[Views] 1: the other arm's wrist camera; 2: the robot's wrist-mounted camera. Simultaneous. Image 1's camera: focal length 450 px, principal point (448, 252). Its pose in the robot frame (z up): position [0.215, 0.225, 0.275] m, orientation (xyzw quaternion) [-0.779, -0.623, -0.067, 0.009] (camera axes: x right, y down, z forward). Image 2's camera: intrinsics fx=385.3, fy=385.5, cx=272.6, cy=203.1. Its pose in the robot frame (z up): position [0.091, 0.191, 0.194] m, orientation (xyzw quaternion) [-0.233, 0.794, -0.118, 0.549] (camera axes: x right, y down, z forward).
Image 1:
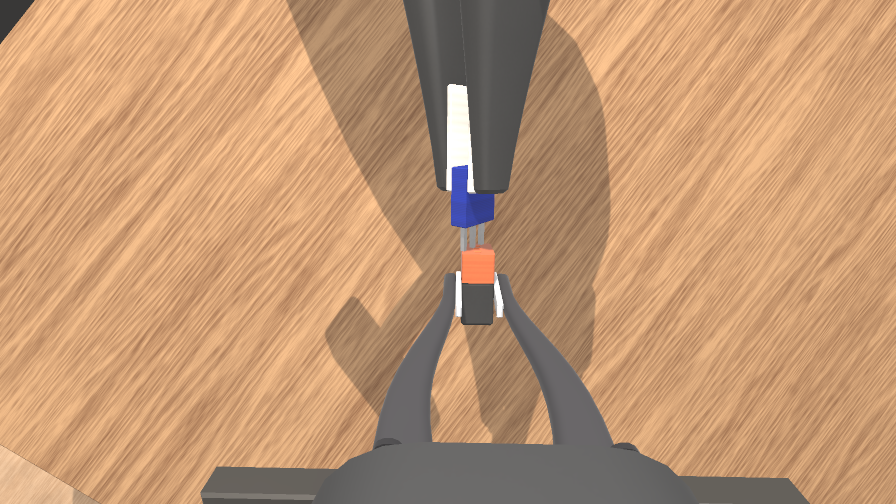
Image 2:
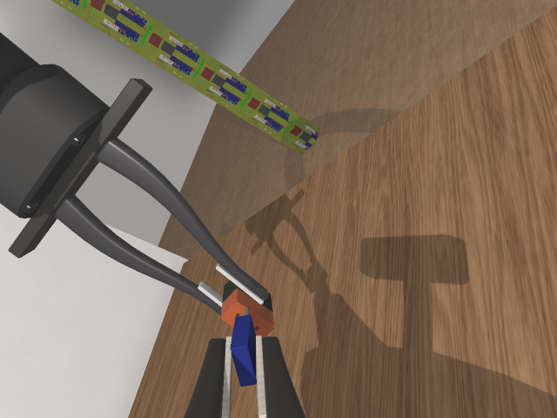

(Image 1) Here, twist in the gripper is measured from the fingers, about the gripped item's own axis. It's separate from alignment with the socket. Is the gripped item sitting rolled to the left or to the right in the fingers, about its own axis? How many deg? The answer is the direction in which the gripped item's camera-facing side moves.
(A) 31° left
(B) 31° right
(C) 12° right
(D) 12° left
C
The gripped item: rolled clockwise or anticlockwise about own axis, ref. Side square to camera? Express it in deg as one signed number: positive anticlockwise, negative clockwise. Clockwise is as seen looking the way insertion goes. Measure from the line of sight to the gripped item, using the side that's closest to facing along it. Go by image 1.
-35
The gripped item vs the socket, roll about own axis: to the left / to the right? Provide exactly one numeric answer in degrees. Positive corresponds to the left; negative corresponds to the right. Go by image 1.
38
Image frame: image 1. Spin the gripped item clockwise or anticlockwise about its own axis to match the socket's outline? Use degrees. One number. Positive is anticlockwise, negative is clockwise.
38
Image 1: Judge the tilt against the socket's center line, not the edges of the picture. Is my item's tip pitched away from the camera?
Yes.
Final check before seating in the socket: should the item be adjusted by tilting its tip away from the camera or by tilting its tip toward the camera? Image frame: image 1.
It should be adjusted by tilting its tip 6° toward the camera.
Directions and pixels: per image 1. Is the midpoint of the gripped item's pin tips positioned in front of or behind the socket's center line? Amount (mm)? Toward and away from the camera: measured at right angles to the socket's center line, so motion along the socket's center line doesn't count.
in front, 1.0 mm
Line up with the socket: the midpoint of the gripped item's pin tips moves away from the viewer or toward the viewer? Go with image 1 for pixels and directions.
away
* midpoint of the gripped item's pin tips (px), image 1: (472, 247)
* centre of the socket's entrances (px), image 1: (477, 248)
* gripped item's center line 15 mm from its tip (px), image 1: (473, 204)
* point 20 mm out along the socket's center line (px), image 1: (478, 190)
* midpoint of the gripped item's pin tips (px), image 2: (249, 320)
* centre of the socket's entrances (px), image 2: (248, 322)
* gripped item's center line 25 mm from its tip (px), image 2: (244, 361)
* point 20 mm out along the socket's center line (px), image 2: (248, 358)
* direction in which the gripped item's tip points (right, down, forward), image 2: [0.00, -0.30, 0.95]
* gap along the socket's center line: 0.7 mm
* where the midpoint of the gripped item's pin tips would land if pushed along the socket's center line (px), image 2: (249, 319)
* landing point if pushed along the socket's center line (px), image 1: (472, 249)
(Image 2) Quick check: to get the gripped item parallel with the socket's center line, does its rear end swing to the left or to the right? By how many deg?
right, 4°
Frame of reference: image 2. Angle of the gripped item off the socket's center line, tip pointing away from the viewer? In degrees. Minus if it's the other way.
4
